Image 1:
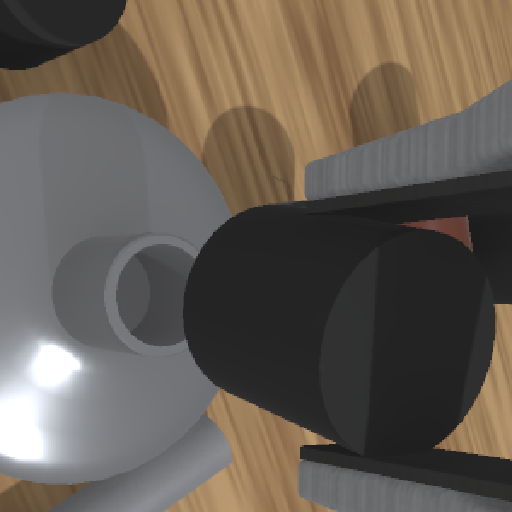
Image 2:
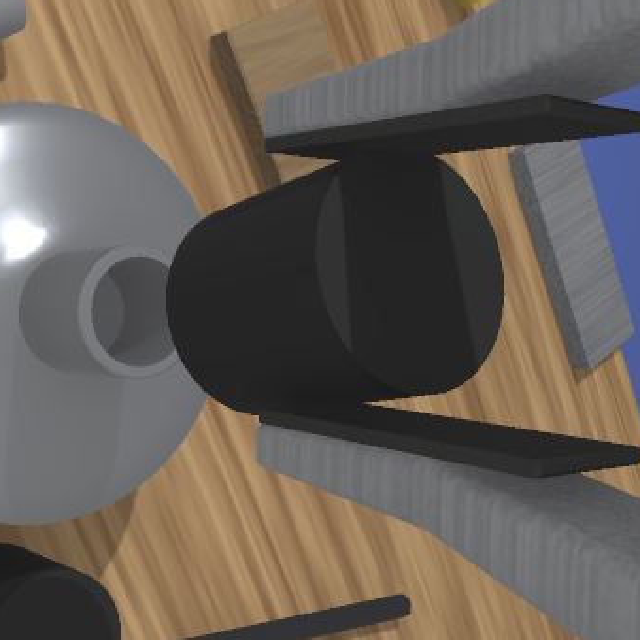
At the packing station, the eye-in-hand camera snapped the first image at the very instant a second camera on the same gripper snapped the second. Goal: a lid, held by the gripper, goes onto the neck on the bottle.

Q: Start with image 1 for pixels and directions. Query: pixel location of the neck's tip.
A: (163, 295)
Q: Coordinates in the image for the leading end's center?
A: (267, 302)
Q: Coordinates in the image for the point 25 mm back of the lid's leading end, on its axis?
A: (399, 343)
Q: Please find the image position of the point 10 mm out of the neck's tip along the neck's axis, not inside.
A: (197, 297)
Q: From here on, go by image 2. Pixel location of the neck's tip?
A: (140, 311)
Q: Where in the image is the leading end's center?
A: (256, 309)
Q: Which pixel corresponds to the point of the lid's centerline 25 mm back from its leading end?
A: (401, 271)
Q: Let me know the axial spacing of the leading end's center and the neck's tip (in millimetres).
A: 27.1 mm
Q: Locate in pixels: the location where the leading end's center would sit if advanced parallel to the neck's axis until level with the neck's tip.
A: (140, 310)
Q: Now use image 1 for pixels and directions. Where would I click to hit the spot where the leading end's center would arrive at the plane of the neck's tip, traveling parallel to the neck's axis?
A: (164, 296)
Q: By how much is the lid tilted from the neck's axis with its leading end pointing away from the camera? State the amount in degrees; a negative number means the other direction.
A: -1
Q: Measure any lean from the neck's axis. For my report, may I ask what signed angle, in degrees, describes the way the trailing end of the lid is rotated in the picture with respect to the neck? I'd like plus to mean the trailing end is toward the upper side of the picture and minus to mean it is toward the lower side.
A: -8°
